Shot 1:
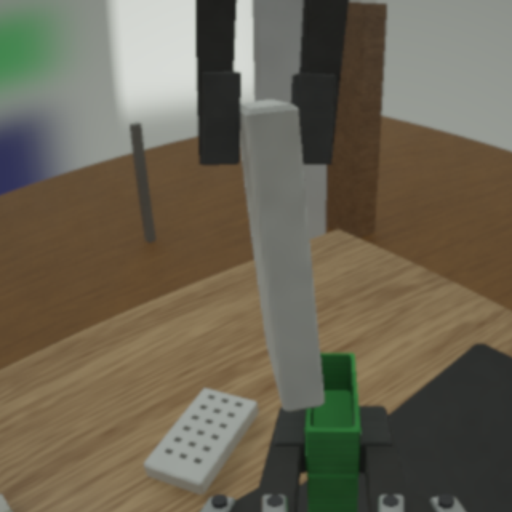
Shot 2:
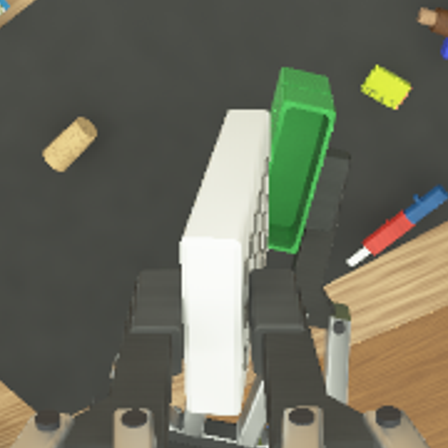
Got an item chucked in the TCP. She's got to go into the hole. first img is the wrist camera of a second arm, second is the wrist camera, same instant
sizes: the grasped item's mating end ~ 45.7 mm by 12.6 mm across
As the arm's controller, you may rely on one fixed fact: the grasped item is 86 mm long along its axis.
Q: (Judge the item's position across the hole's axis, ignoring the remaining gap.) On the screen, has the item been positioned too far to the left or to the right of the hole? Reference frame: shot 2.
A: It has been positioned too far to the left.
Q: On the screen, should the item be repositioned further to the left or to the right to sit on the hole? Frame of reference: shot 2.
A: It should be repositioned further to the right.
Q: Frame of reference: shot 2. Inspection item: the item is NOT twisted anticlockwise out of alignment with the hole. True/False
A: False
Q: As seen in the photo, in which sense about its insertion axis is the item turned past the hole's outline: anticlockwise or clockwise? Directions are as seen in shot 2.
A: anticlockwise
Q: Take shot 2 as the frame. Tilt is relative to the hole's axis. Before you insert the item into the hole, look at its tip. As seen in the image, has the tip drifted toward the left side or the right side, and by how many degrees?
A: The right side, 4 degrees
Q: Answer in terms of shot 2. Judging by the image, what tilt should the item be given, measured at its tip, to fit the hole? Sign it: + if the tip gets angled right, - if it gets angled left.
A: -4°
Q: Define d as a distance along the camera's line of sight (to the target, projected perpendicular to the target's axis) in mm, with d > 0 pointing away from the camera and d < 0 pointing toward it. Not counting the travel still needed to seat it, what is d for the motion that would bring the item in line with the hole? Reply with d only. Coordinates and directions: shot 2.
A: 2.6
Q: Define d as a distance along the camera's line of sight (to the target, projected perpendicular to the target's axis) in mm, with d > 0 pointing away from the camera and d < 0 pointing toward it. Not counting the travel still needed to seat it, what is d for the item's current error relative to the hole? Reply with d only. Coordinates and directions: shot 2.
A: -2.6
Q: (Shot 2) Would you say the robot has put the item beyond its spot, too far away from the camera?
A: No
